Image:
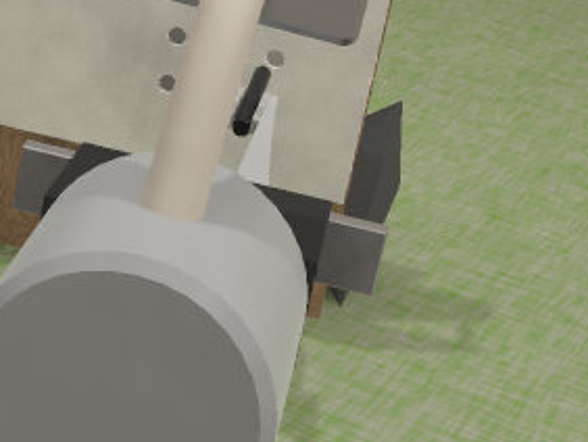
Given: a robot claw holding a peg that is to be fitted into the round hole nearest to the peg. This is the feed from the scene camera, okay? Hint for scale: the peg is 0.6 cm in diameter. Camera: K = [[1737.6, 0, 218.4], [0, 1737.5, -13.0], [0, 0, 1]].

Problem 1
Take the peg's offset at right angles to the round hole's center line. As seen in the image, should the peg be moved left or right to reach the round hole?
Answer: Right
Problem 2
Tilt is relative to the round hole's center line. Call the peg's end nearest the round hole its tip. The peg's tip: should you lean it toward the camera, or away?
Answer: away
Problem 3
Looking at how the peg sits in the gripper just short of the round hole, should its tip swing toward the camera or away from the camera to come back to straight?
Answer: Its tip should swing 2° away from the camera.
